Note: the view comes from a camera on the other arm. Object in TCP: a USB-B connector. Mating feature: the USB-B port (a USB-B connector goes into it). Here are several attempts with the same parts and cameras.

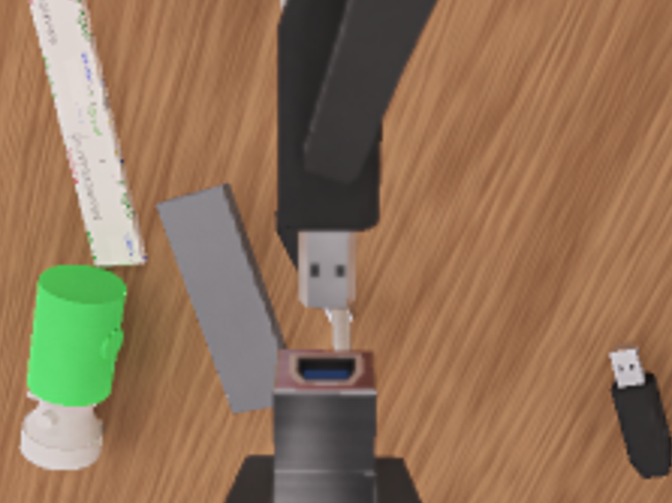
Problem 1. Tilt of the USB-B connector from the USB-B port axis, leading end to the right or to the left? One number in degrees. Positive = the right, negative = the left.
0
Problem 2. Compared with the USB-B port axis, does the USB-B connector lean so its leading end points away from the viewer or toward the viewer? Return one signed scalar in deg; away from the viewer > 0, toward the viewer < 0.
0
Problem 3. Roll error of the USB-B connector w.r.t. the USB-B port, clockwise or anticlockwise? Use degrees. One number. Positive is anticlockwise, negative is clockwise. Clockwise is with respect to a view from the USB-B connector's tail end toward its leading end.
0
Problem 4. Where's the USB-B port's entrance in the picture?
(325, 369)
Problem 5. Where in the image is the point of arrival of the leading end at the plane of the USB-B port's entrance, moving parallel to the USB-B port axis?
(325, 369)
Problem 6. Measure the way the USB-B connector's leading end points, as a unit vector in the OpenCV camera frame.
[-0.03, 0.92, 0.38]

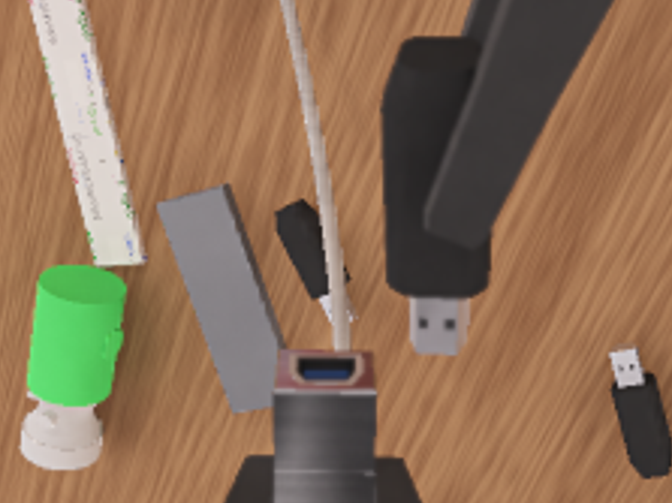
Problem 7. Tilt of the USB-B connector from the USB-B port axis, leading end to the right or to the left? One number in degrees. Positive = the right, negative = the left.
3
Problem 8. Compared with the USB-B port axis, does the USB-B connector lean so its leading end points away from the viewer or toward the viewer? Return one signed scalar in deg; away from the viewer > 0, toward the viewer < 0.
17
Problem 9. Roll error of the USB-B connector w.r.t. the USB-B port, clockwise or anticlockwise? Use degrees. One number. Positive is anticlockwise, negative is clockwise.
-8
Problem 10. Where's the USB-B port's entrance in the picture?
(325, 369)
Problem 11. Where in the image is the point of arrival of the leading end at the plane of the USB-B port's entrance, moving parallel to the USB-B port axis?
(435, 379)
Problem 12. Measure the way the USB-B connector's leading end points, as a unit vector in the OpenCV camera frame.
[0.04, 0.77, 0.63]

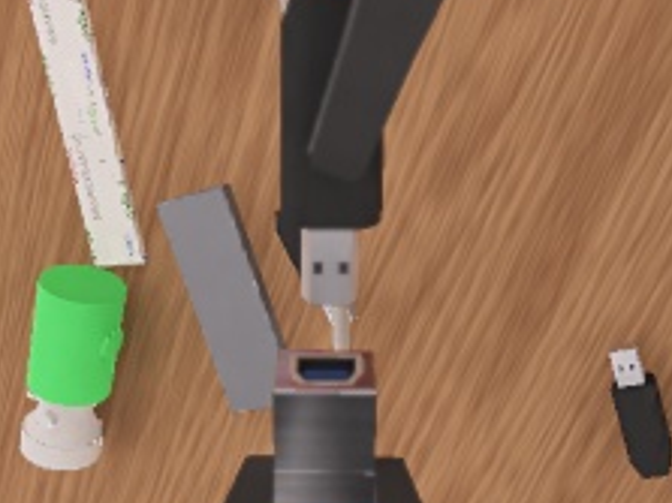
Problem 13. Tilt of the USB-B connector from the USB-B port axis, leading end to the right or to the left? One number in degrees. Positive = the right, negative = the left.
0
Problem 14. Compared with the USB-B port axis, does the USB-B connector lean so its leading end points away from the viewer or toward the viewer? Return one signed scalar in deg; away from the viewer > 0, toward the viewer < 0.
0
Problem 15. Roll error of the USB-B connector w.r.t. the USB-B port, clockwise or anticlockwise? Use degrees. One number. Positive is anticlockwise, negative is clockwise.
2
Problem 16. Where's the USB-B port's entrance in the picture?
(325, 369)
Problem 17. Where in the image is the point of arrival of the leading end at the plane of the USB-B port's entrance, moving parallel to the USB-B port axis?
(328, 364)
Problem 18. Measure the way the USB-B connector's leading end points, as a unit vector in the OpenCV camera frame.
[-0.03, 0.92, 0.38]

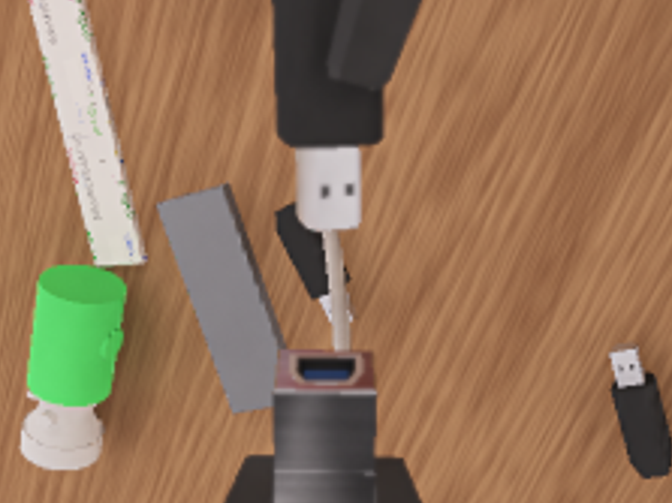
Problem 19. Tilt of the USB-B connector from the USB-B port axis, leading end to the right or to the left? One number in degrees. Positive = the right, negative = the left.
2
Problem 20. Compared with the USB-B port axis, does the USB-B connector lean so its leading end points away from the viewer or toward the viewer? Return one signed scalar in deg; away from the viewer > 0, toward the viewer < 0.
-3
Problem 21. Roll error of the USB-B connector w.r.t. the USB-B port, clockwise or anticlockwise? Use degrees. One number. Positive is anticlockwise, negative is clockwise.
15
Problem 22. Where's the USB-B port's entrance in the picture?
(325, 369)
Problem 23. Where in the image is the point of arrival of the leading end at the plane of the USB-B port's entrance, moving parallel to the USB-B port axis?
(329, 358)
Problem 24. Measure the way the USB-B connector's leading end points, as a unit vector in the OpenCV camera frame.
[0.01, 0.94, 0.33]

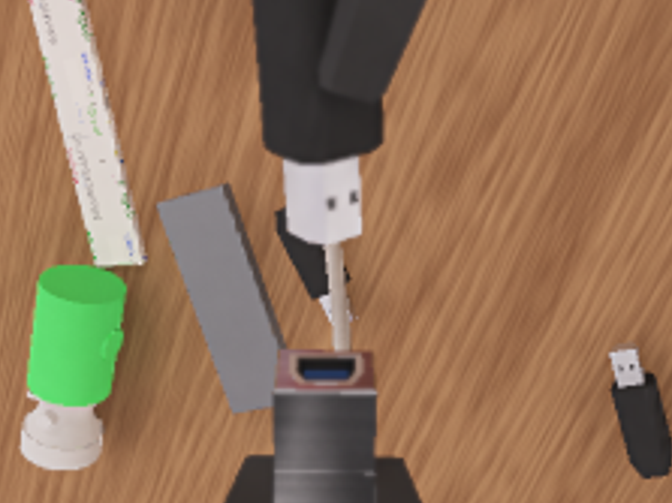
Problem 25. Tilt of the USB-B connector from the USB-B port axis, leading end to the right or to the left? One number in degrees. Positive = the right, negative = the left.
4
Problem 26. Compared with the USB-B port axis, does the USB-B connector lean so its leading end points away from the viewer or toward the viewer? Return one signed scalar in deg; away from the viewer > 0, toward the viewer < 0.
4
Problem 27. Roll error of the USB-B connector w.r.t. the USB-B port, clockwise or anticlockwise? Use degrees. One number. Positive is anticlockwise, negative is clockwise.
36
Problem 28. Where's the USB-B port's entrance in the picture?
(325, 369)
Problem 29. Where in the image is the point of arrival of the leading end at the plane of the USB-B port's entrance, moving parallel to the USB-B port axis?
(325, 385)
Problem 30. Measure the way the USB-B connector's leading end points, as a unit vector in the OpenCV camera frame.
[0.04, 0.89, 0.45]

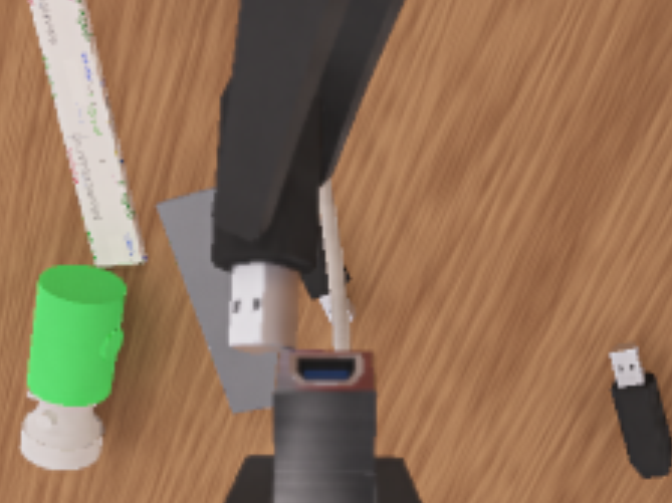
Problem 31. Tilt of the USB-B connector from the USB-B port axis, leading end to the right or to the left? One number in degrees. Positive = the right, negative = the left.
-2
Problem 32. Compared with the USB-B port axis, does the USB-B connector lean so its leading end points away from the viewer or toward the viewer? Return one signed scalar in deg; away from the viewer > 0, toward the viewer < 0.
-34
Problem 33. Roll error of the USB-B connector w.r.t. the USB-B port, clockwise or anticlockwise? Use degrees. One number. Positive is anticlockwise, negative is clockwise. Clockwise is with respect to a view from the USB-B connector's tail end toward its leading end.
-34
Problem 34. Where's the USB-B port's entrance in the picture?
(325, 369)
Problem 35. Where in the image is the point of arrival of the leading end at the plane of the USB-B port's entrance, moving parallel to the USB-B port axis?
(259, 366)
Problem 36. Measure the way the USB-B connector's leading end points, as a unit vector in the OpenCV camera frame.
[-0.03, 0.98, -0.20]
